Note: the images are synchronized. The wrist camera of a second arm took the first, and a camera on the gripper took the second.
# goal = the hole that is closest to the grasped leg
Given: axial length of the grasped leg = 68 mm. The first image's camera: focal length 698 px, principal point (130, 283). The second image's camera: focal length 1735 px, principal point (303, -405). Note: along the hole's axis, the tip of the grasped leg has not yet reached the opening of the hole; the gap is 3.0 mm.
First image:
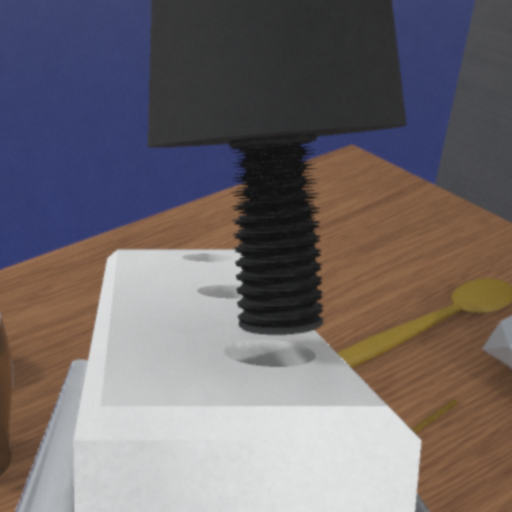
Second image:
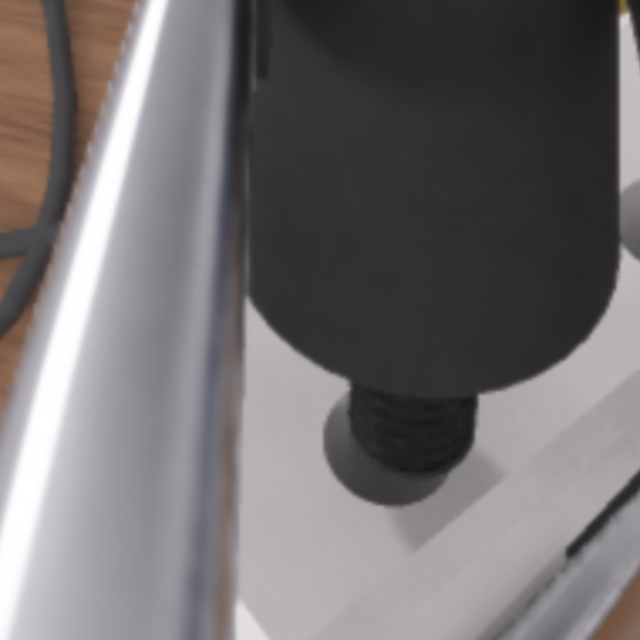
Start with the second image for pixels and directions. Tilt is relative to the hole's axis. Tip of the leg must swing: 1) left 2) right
1

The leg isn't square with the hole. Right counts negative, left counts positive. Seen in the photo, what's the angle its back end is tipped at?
1.5°

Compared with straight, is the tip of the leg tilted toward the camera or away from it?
The tip is tilted 4.8° toward the camera.
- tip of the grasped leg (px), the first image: (280, 325)
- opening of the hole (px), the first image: (269, 352)
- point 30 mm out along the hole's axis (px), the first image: (280, 82)
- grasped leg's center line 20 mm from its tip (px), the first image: (272, 150)
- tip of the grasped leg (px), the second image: (411, 425)
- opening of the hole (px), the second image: (389, 441)
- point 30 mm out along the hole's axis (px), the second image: (413, 190)
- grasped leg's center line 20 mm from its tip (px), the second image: (423, 242)
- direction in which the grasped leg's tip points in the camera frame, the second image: [-0.01, 0.88, 0.47]
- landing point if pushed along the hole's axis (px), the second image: (409, 448)
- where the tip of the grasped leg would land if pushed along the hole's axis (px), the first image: (279, 350)
